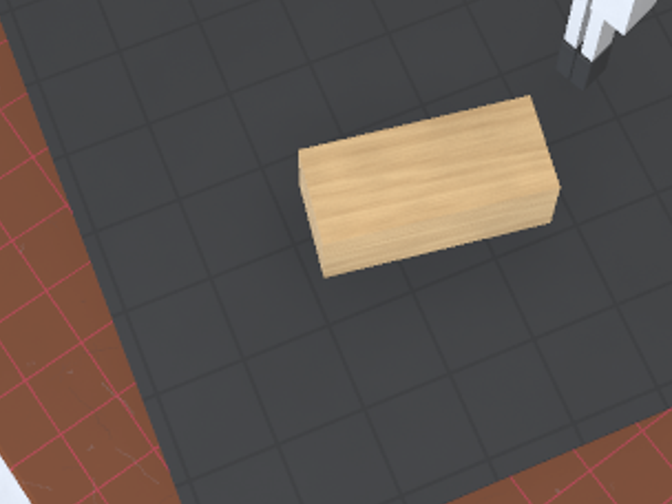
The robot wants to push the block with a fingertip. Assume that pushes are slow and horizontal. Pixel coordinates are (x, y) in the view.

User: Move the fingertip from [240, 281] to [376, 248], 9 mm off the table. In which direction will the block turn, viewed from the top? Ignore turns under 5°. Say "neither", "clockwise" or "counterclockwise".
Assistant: counterclockwise
